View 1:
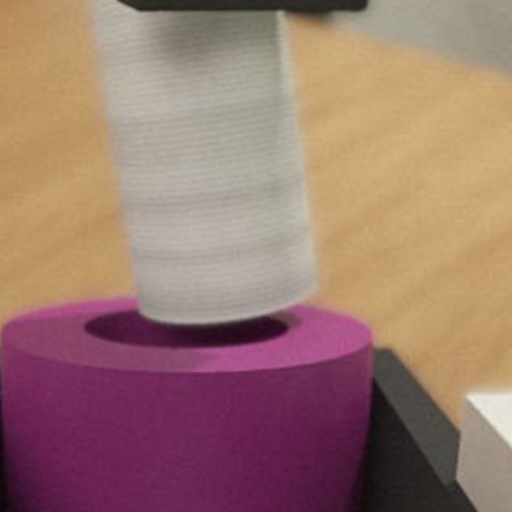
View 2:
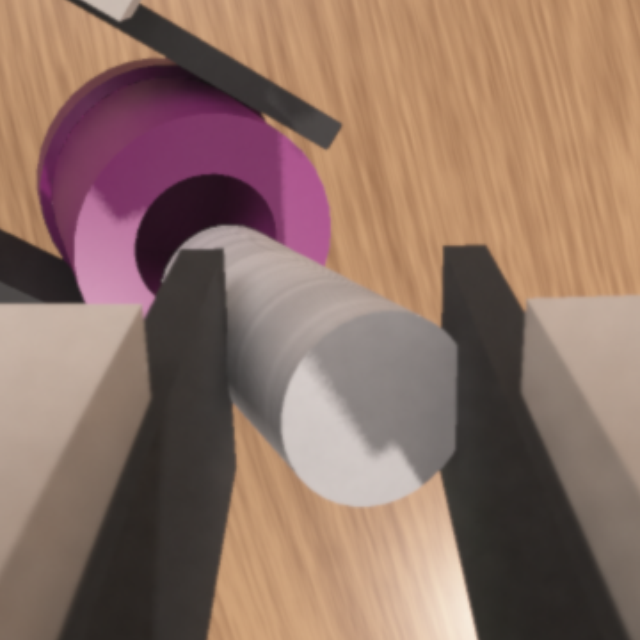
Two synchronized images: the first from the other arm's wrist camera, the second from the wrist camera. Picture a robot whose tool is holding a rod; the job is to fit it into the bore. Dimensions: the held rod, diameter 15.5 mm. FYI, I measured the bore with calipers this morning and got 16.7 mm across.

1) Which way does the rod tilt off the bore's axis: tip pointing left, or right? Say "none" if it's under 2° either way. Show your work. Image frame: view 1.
Tip at [227, 294]
20 mm back along its center line: [194, 60]
If it were straight, that would be at [230, 59]
The difference has a component of 35.8 px left
At about 12.12 px/mm, that's 35.8 / 12.12 = 3.0 mm
Its tail end leans asin(3.0 / 20) = 9° that way, so its tip points right
Answer: Right
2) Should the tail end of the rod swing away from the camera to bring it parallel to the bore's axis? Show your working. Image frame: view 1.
If it were straight, the rod would be seen about 81° from end-on
It's seen about 74° from end-on
Its tail end leans 81 - 74 = 7° towards the camera, so its tip points away from the camera
Answer: Yes
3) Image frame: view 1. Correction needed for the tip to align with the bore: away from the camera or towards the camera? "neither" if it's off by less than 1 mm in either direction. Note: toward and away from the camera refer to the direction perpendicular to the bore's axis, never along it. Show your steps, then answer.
View 1: tip at [227, 294], bore at [186, 325]
View 2: tip at [227, 292], bore at [206, 245]
Let g be the gap along the axis, d the offset away from view 1's camera, and s the offset to the right in view 1
s ≈ 3.4 mm
In view 1 it looks 2.7 mm out along the axis: 0.98 g + 0.2 d = 2.7
In view 2 it looks 5.7 mm out along the axis: 0.43 g + 0.83 d + 0.35 s = 5.7
Solving: g = 1.8 mm, d = 4.5 mm
Answer: Towards
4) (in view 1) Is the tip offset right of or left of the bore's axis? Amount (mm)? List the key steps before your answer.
Tip at [227, 294], bore at [186, 325]
Gap along the axis ≈ 1.9 mm
Pushed straight in, it lands at [227, 315]
Its miss has a component of 41.2 px right
Scale that way ≈ 11.98 px/mm
Offset = 41.2 / 11.98 = 3.4 mm
Answer: 3.4 mm right
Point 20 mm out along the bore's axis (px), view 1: [187, 77]
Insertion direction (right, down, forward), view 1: [-0.01, 0.98, 0.19]
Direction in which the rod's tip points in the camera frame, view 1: [0.14, 0.95, 0.28]
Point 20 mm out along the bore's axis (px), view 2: [262, 317]
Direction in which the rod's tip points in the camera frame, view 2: [-0.42, -0.14, 0.90]
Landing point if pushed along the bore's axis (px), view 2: [223, 286]
